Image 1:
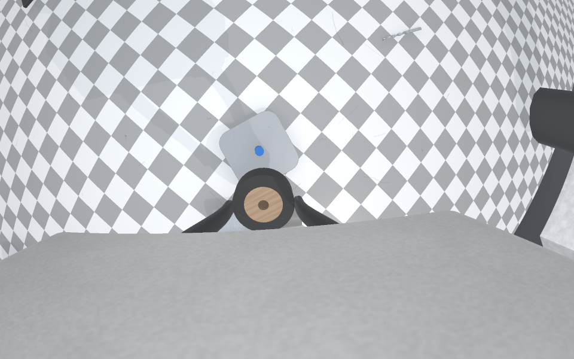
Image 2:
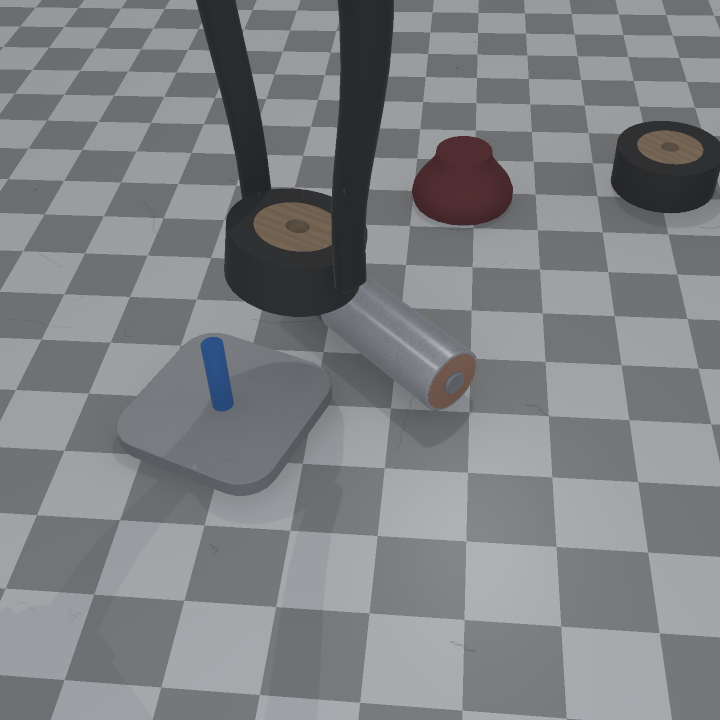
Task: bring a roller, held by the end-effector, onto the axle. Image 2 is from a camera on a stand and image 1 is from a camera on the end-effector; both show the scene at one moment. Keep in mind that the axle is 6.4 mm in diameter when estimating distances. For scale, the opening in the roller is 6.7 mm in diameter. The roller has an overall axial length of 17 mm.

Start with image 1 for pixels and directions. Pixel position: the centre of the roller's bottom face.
[263, 195]
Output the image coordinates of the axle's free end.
[259, 151]
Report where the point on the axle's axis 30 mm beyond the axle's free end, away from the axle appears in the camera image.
[260, 154]
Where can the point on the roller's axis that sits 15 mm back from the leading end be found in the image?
[263, 203]
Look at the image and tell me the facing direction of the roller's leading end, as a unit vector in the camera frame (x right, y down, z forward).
[-0.07, -0.32, 0.95]
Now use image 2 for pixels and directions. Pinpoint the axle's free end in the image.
[211, 344]
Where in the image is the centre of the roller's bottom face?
[292, 275]
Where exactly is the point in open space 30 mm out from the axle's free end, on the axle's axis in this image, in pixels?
[195, 259]
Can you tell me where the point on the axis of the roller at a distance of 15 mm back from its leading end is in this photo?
[296, 232]
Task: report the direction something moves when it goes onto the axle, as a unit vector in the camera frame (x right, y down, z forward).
[0.03, 0.73, 0.69]
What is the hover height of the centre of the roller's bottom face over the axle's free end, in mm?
9 mm
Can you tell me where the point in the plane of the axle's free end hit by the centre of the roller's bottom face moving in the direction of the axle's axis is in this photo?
[295, 300]
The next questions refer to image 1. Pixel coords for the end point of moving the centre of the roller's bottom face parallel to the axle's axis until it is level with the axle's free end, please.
[263, 192]
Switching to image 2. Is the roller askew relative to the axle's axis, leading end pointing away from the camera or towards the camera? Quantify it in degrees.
towards, 1 degree
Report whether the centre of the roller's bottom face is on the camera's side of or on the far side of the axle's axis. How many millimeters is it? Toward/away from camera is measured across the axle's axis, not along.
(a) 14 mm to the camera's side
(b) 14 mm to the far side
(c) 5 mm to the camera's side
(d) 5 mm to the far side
b
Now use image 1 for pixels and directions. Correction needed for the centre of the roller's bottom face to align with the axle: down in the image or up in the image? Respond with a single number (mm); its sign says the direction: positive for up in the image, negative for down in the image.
+29
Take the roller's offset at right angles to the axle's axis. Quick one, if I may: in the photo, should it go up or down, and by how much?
Up, 29 mm
